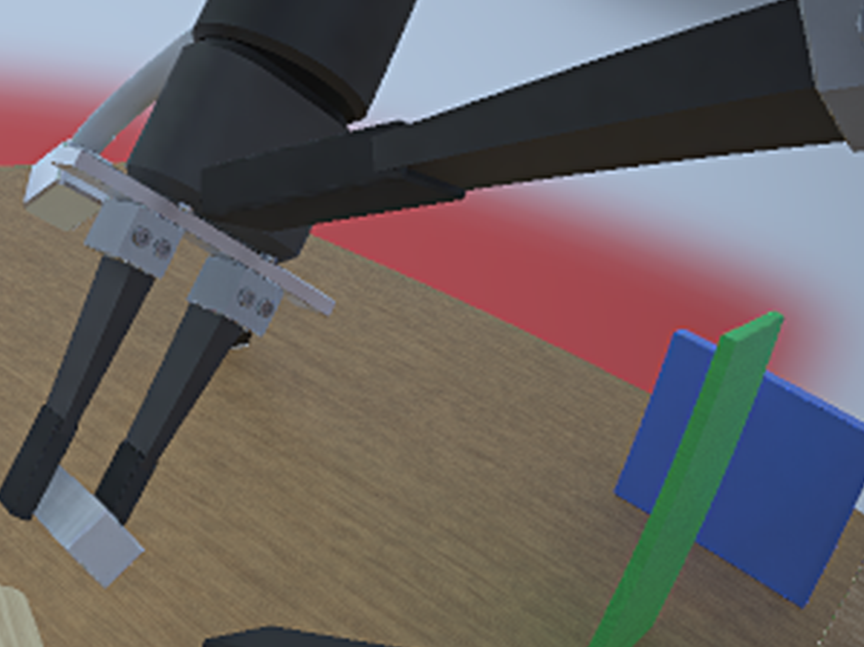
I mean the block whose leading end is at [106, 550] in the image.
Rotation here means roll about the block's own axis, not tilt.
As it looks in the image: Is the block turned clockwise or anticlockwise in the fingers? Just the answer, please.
Clockwise
